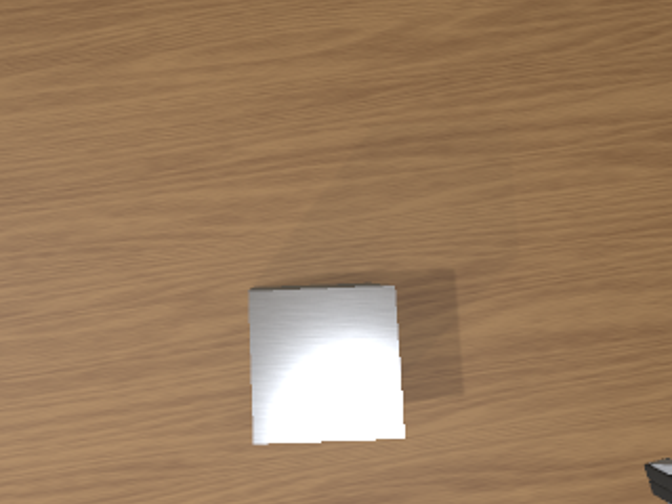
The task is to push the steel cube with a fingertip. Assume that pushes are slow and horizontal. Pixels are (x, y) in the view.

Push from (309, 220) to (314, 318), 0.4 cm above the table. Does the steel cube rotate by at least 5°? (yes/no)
no
